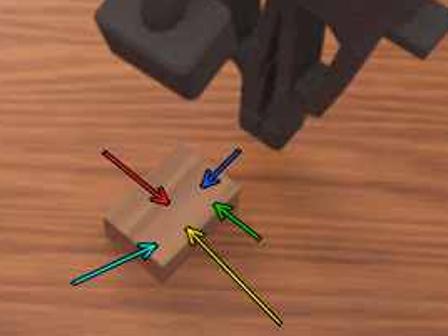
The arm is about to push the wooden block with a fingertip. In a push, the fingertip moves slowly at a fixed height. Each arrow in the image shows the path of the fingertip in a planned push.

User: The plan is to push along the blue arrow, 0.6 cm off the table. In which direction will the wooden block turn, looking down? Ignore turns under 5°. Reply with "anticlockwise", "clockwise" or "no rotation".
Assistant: no rotation
